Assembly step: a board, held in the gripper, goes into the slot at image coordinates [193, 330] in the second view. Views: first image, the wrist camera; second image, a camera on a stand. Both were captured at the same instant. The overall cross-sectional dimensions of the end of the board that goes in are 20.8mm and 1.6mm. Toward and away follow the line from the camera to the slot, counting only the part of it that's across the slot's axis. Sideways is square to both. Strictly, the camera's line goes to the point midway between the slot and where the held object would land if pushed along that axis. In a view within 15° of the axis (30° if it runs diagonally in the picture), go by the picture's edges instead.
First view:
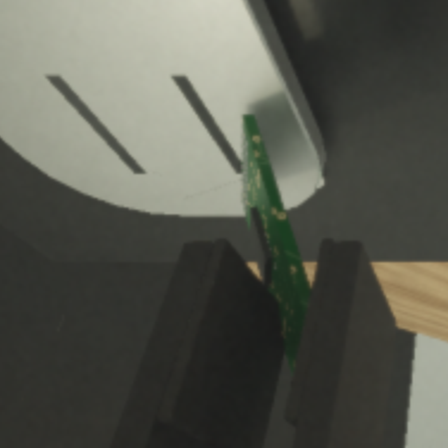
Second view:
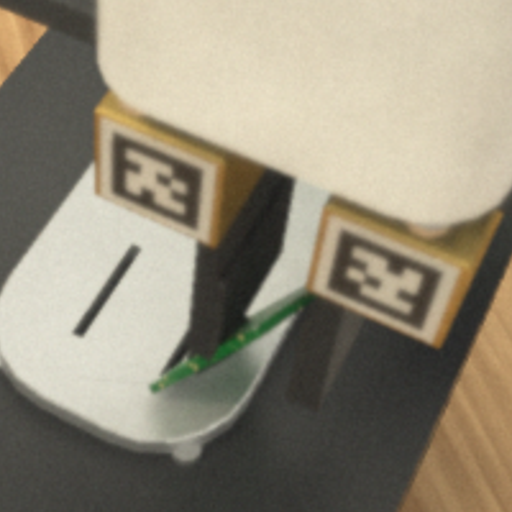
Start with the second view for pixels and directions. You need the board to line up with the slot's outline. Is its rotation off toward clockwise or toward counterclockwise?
It's off toward clockwise.
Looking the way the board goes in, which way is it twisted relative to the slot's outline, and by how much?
Clockwise, 22°
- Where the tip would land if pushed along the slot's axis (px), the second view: (196, 362)
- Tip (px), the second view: (196, 357)
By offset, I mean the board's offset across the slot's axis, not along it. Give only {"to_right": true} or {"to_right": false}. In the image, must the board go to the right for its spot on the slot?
{"to_right": false}
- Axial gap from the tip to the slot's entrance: 1.7 mm
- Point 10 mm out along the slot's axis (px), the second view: (197, 298)
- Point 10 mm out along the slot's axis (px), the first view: (193, 183)
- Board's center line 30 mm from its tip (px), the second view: (279, 312)
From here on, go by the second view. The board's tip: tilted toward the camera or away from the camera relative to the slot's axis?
Away
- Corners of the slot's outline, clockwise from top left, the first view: (169, 75), (186, 75), (249, 173), (236, 173)
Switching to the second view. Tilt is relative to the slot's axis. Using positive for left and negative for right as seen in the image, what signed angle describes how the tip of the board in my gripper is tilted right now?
22°
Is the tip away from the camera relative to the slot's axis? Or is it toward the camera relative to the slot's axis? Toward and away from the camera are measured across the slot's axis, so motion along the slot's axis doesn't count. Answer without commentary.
Toward
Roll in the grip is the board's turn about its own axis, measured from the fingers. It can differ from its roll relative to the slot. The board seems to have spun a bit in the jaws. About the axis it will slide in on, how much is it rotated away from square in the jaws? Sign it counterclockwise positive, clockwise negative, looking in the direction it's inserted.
-23°
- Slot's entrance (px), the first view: (213, 129)
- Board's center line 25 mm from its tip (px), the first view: (289, 299)
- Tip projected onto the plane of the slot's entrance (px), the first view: (249, 153)
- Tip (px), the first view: (247, 161)
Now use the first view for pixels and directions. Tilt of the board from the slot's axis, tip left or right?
Left
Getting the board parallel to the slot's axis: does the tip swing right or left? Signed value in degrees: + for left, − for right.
-24
